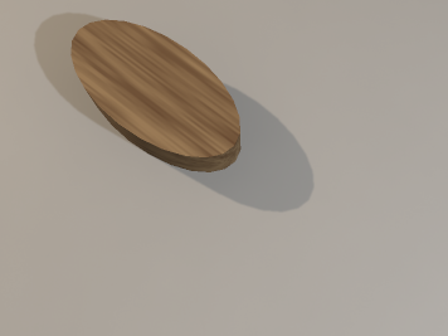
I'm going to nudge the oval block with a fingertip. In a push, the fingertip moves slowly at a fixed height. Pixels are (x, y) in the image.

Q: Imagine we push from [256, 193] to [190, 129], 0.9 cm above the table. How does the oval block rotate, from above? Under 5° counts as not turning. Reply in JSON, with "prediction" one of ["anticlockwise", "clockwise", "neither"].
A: {"prediction": "neither"}
